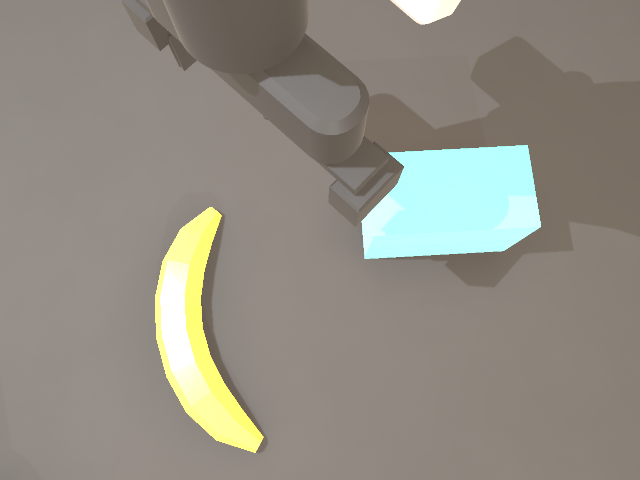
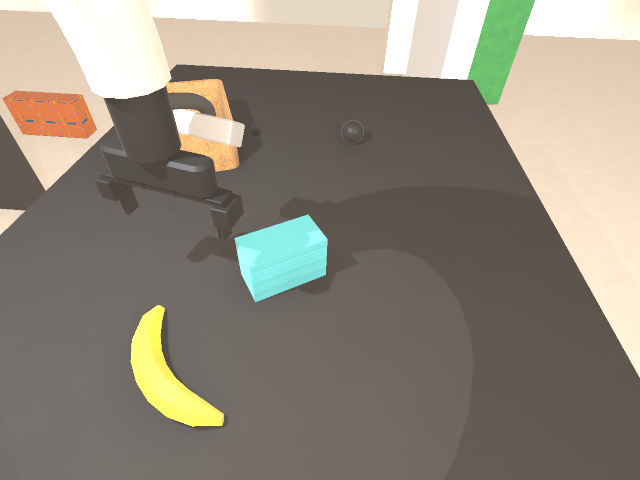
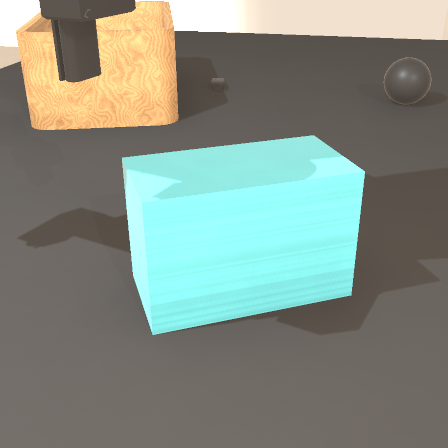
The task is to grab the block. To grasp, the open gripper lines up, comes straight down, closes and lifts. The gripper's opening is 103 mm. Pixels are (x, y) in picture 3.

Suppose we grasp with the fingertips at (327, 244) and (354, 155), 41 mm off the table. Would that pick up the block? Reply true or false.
false
